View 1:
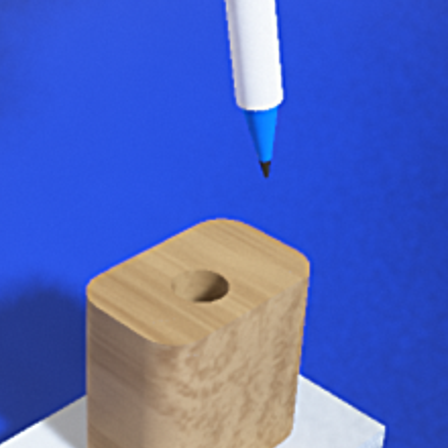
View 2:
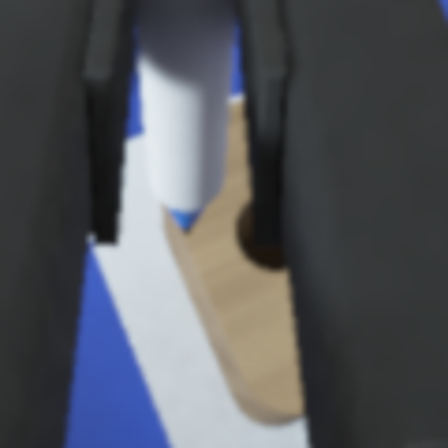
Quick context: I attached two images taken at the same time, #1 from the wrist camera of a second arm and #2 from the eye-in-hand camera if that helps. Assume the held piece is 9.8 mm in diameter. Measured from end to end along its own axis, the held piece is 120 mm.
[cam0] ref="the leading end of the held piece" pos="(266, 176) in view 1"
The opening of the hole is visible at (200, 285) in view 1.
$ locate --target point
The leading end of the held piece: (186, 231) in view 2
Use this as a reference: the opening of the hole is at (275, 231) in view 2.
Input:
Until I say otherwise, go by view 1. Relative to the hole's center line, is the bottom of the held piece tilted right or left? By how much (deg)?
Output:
right, 8°

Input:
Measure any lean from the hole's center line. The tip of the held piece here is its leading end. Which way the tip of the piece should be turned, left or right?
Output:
It should be turned to the left.

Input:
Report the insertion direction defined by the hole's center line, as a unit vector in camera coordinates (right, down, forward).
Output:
[-0.02, 0.86, 0.51]

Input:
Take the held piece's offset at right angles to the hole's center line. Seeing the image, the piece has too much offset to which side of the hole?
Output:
The right

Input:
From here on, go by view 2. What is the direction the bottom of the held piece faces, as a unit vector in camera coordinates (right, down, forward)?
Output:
[0.00, 0.53, 0.85]

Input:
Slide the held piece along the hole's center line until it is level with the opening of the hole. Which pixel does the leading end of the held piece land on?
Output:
(185, 274)

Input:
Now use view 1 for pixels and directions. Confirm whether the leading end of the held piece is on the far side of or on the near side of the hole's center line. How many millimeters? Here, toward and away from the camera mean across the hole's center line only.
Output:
near side, 10.9 mm

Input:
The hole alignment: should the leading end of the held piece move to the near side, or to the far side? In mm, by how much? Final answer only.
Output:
far side, 10.9 mm

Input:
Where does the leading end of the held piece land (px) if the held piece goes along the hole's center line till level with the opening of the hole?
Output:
(255, 315)

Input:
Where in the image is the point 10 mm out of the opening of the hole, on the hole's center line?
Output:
(201, 251)

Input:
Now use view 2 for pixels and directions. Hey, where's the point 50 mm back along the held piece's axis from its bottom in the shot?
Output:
(186, 61)

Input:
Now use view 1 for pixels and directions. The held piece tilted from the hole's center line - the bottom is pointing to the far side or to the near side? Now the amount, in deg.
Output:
far side, 4°

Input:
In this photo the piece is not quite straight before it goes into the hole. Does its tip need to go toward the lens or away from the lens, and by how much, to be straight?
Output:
Toward the lens, 4°

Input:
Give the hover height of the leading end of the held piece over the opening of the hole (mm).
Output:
38.0 mm

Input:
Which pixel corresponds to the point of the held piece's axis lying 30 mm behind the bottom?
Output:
(255, 57)

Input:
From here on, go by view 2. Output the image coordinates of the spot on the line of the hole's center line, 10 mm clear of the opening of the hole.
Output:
(279, 219)

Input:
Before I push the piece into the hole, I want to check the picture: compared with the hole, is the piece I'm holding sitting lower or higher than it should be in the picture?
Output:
lower

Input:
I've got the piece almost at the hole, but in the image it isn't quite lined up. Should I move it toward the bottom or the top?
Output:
top
